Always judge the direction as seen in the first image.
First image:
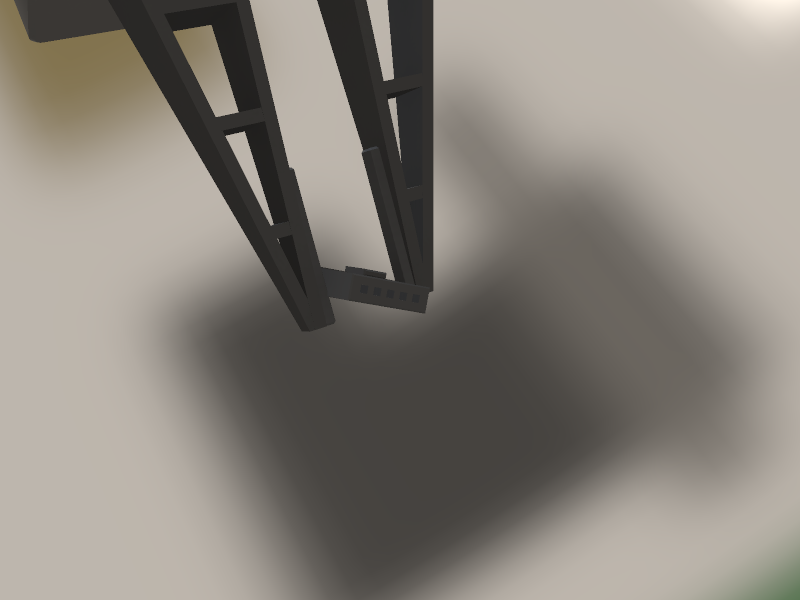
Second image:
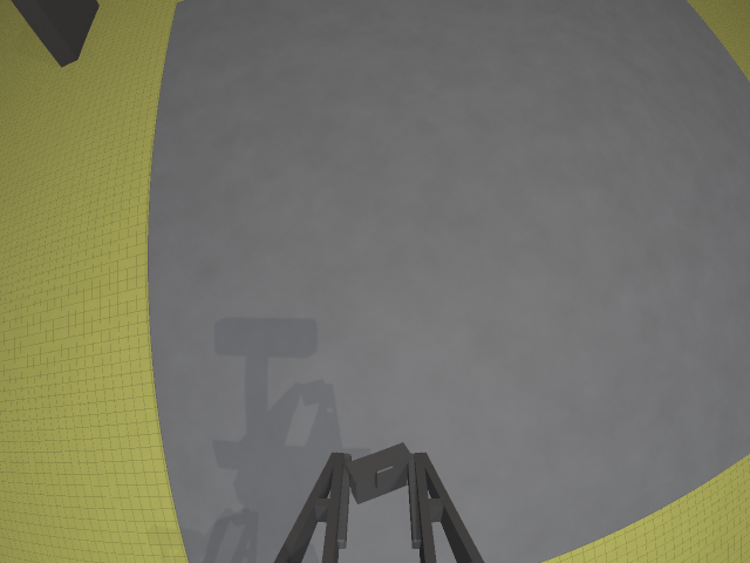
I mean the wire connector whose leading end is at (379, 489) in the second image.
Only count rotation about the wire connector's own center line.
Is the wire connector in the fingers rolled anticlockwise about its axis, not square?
no

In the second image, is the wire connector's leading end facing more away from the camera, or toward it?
away

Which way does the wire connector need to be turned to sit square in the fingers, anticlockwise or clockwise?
anticlockwise
